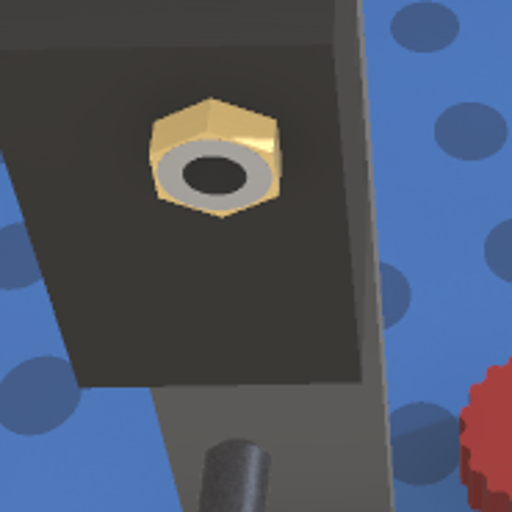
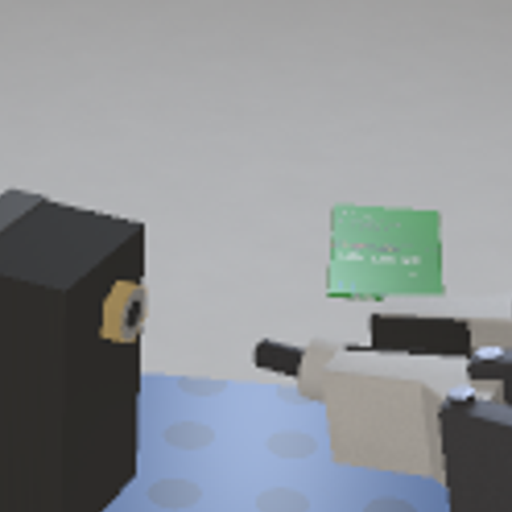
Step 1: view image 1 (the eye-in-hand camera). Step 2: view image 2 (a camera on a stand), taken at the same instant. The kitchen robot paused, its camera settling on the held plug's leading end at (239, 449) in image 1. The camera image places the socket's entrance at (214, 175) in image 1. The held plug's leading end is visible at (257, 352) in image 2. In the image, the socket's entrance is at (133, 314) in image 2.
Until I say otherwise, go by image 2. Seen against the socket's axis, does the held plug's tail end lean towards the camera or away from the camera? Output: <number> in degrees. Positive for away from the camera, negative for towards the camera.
-1

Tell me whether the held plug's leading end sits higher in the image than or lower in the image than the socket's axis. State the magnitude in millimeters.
Lower, 1.1 mm

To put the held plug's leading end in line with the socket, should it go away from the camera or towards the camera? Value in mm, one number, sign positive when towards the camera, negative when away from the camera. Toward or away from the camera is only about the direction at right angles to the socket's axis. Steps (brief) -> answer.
Image 2: tip at (257, 352), socket at (133, 314)
Image 1: tip at (239, 449), socket at (214, 175)
Let g be the gap along the axis, d the offset away from image 2's camera, and s the offset downward in image 2
s ≈ 1.1 mm
In image 2 it looks 24.8 mm out along the axis: 0.92 g + 0.39 d = 24.8
In image 1 it looks 4.7 mm across the axis (right is positive): 0.94 d - 0.35 s = 4.7
Solving: g = 24.7 mm, d = 5.4 mm
Answer: 5.4
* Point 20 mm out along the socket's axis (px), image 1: (189, 374)
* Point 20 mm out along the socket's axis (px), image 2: (227, 338)
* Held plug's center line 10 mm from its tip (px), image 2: (305, 365)
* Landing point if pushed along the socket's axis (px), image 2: (142, 322)
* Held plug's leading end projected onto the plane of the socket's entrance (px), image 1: (262, 199)
